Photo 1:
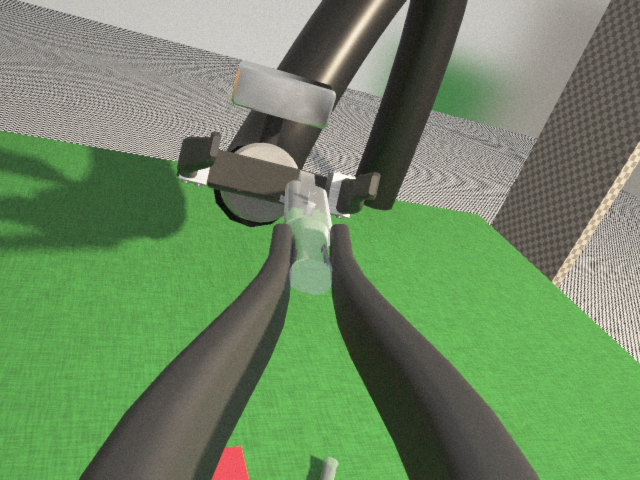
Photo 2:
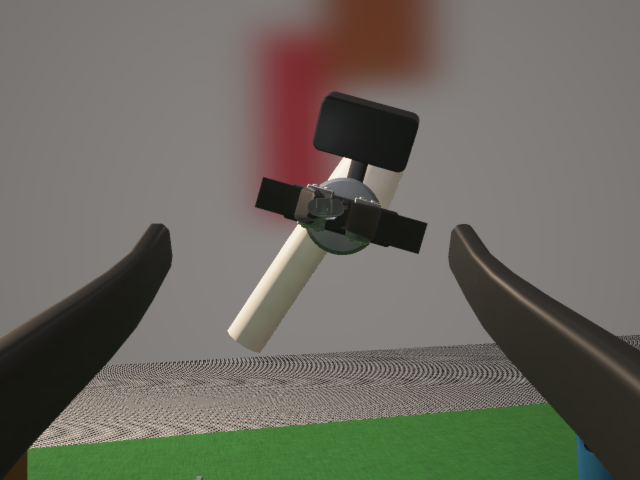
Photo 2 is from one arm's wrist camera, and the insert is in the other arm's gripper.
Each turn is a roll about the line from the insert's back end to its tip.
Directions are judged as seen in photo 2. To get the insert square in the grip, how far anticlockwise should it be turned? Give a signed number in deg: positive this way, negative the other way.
-17
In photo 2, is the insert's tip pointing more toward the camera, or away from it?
toward
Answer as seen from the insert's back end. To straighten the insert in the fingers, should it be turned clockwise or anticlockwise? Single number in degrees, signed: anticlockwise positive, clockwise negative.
17
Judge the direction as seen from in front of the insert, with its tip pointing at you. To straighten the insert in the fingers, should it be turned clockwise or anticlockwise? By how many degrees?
clockwise, 17°
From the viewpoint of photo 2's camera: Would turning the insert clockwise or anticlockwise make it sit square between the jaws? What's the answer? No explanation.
clockwise
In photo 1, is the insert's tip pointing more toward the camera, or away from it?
away
